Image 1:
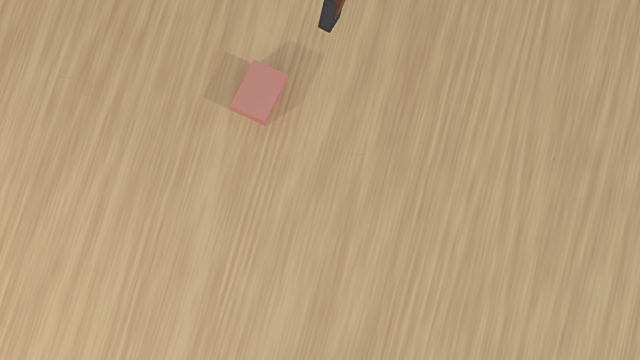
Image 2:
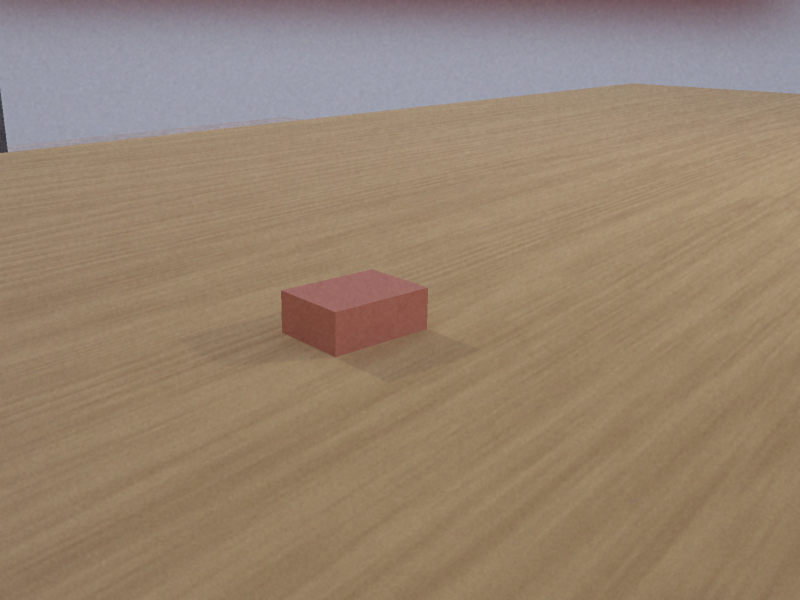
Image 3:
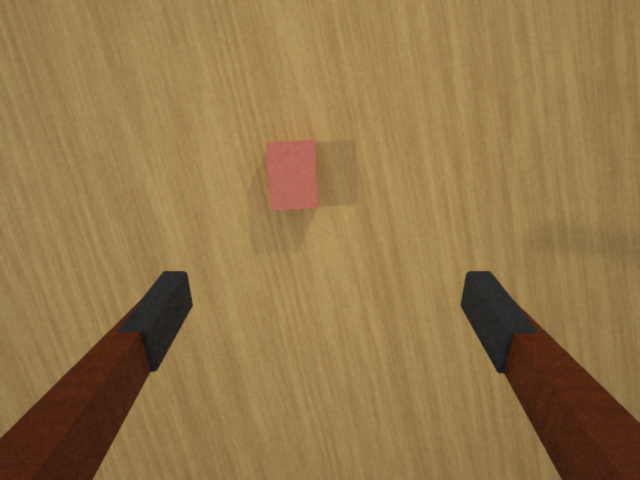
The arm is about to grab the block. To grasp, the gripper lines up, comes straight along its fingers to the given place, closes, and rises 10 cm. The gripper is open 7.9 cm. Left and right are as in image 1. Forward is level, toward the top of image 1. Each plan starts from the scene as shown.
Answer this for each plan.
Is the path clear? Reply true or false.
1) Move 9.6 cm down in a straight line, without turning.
false
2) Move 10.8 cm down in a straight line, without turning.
false
